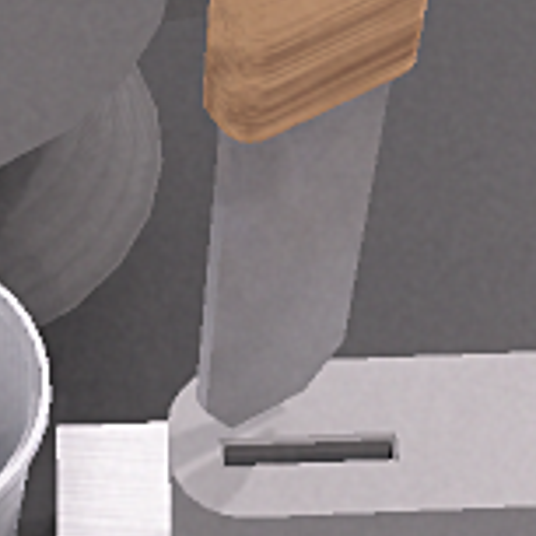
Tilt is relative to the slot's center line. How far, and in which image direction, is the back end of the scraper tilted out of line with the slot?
3° to the right
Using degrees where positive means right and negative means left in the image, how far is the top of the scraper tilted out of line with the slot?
3°
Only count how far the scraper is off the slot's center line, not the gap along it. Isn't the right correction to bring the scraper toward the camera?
Yes
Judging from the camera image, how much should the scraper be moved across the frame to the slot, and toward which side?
5 mm toward the right
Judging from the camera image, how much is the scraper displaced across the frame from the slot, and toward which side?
5 mm toward the left
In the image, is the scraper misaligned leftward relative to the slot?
Yes
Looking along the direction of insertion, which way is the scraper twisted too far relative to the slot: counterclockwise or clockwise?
counterclockwise
